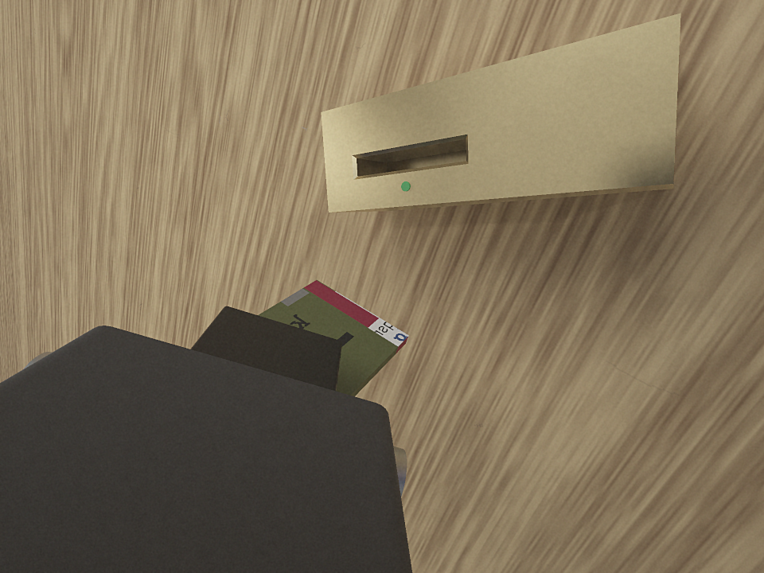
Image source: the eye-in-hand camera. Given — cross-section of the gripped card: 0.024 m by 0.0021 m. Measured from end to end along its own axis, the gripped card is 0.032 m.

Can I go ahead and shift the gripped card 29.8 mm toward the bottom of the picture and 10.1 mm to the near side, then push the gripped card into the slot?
Not yet. That move goes the wrong way. Tilt the gripped card's tail end 14° toward the top of the picture, pivoting on its leading end. Turn it 28° counterclockwise, as seen from its tail end. Shift the gripped card 29.8 mm toward the top of the picture and 10.1 mm to the near side. Then guide it straight in.
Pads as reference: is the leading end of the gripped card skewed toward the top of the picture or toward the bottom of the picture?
up
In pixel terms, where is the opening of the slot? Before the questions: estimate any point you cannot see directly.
(405, 159)
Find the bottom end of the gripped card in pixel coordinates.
(360, 309)
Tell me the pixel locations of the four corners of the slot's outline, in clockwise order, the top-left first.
(354, 158), (464, 138), (465, 160), (355, 176)
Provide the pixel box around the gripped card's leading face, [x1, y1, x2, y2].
[316, 279, 409, 342]
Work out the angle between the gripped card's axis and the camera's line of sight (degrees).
46°
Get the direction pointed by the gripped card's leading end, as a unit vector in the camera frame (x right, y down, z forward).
[0.54, -0.39, 0.75]
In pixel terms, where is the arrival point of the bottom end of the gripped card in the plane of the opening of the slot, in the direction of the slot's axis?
(380, 303)
